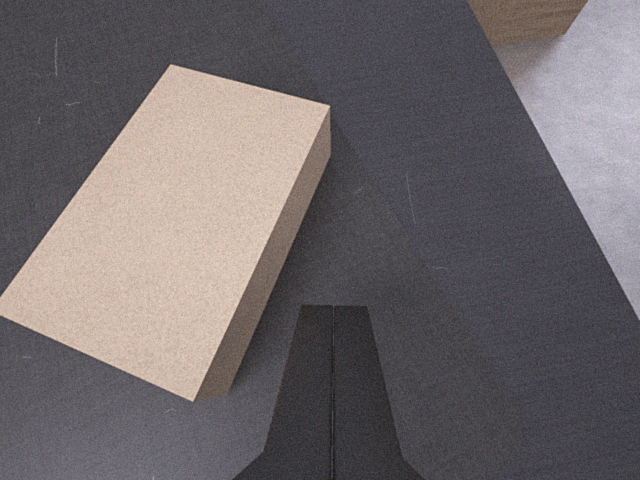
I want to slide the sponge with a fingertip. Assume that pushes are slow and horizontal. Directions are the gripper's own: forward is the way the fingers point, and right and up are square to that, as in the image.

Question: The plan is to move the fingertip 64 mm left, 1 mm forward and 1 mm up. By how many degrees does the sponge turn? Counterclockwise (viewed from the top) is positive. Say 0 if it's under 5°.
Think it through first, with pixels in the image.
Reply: The push goes from (333, 331) to (133, 321).
In the image, it goes mostly left.
The center of mass is at (196, 216). Projected to the push's height, it's at (190, 209).
The push's line passes below the center of mass.
Pushing left, below the center of mass, turns it clockwise.
Answer: -33
